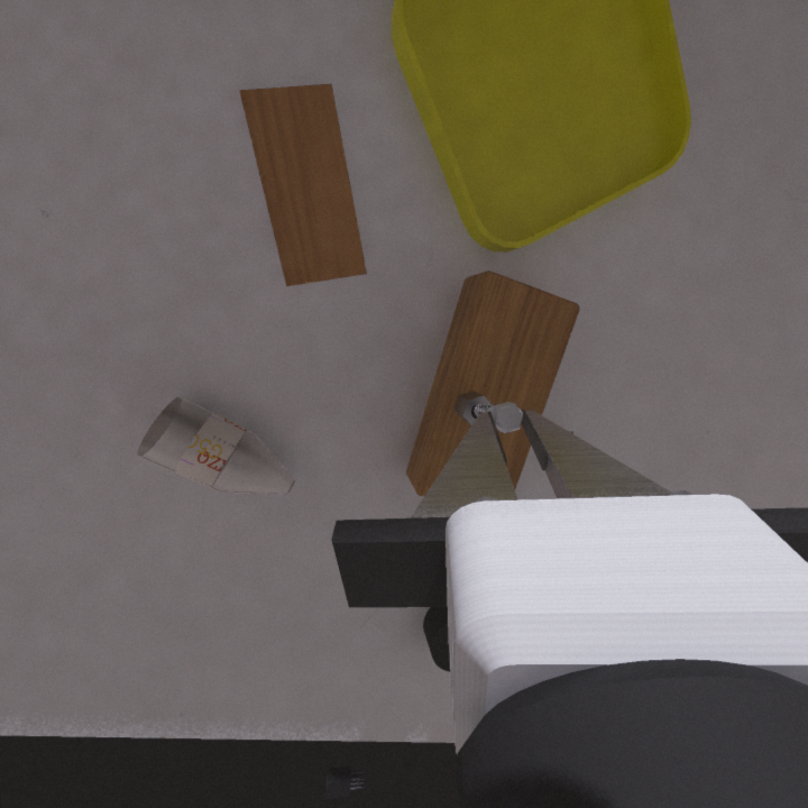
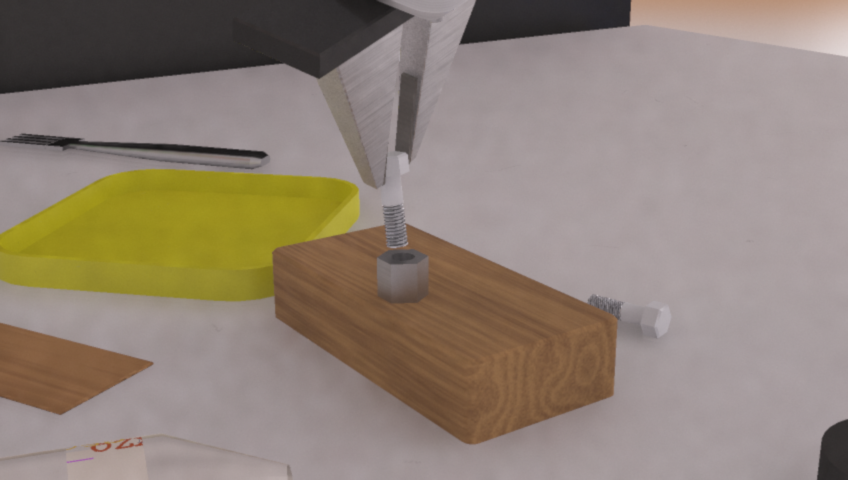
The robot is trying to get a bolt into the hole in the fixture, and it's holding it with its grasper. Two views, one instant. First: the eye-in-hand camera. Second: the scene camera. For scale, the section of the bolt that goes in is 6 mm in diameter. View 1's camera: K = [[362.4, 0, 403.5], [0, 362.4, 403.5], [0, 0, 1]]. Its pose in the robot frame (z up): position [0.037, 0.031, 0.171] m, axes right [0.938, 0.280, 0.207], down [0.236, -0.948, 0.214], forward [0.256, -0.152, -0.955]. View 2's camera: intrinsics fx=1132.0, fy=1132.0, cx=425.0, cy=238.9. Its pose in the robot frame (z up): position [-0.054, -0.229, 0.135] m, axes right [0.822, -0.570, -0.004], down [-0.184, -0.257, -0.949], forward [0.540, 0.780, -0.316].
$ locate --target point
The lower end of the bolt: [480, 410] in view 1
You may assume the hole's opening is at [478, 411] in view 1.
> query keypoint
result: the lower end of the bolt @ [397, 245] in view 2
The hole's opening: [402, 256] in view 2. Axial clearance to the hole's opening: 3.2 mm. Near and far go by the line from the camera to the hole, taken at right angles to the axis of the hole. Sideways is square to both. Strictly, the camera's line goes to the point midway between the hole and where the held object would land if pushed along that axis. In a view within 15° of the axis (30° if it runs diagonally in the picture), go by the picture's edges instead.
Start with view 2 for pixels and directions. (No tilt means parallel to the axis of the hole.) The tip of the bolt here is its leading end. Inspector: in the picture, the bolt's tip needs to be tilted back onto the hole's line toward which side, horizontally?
Left

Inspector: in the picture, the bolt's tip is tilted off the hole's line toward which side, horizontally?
Right

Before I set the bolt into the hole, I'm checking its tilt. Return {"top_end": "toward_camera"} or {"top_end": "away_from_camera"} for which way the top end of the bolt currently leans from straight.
{"top_end": "away_from_camera"}

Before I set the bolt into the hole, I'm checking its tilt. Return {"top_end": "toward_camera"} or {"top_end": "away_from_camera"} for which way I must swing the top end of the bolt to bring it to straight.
{"top_end": "toward_camera"}

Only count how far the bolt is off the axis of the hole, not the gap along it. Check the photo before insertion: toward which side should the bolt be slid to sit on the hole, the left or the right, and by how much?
The right, 1 mm

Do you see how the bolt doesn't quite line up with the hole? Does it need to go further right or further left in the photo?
It needs to go further right.

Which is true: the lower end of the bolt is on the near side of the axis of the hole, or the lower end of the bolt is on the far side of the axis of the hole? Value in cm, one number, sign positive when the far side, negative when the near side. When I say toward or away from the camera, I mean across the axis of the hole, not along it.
0.0
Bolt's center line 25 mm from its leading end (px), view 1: [510, 418]
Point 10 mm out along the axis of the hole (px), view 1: [489, 417]
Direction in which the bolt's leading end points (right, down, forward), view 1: [-0.20, -0.09, 0.97]
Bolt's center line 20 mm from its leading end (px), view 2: [389, 172]
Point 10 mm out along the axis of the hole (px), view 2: [402, 221]
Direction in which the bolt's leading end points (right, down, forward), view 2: [0.10, 0.97, 0.24]
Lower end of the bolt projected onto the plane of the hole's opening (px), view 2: [397, 256]
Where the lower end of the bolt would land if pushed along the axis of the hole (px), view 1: [477, 408]

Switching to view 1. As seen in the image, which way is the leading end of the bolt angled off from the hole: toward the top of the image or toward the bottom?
bottom

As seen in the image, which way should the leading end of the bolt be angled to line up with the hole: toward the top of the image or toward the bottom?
top
